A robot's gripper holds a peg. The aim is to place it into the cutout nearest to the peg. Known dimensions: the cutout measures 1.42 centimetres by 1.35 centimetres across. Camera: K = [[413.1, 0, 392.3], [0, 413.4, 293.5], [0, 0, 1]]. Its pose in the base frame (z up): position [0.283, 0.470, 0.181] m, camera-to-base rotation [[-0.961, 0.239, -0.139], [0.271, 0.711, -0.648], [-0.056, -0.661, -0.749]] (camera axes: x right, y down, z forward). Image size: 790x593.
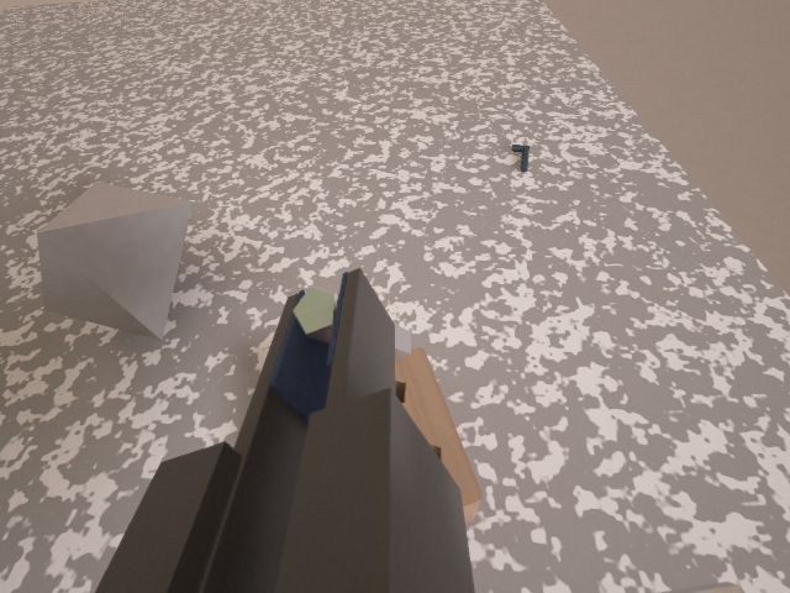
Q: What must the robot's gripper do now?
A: Swing the peg's back end 19.2° right and 24.4° to the far side, pivoting on its bottom. Turn it 5.3° counterclockwise, as seen from its back end. Shift the peg 4.9 mm left and 4.7 mm to the near side. Then slide it straight in.

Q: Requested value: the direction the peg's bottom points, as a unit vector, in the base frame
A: [-0.39, -0.32, -0.86]

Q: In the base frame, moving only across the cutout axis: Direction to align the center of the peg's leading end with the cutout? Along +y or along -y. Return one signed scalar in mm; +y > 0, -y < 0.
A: 3.7

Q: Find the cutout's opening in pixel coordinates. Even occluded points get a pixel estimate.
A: (389, 391)

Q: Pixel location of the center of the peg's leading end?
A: (397, 343)

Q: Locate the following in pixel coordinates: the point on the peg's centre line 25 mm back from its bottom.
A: (371, 332)

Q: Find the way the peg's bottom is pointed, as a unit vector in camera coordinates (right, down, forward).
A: [0.34, 0.24, 0.91]

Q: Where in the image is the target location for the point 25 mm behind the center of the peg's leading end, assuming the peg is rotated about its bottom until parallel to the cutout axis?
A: (393, 299)

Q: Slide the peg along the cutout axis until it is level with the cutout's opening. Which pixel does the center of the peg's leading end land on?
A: (400, 380)

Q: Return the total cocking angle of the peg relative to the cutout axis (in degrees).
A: 30.7
